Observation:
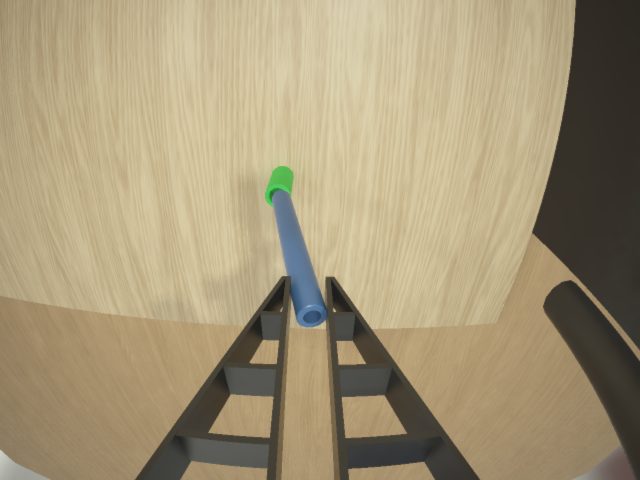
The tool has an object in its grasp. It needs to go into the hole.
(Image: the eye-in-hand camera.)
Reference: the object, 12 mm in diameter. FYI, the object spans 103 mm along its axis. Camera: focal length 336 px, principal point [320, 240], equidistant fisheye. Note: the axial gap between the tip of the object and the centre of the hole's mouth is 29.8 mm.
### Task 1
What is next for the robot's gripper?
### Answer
Swing the object's rear end 11° left, pivoting on its tip. Move the object 3 mm left and 11 mm away from the camera. Then guide it straight in.
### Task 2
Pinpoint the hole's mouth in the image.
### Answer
[277, 196]
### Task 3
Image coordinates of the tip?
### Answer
[281, 198]
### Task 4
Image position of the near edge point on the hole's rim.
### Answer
[279, 188]
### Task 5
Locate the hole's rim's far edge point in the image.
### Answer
[276, 203]
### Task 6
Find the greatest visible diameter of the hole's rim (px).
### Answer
17 px
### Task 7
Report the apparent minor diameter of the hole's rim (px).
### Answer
16 px
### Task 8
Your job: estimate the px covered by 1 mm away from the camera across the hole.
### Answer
1.3
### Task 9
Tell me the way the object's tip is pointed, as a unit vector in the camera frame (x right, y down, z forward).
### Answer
[-0.20, -0.53, 0.83]
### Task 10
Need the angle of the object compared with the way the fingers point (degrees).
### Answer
11°
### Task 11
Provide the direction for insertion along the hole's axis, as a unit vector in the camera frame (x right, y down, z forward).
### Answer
[-0.02, -0.49, 0.87]
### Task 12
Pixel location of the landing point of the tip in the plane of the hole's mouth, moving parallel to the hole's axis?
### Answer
[284, 182]
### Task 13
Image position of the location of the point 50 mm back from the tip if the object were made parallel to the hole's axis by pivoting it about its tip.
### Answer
[273, 237]
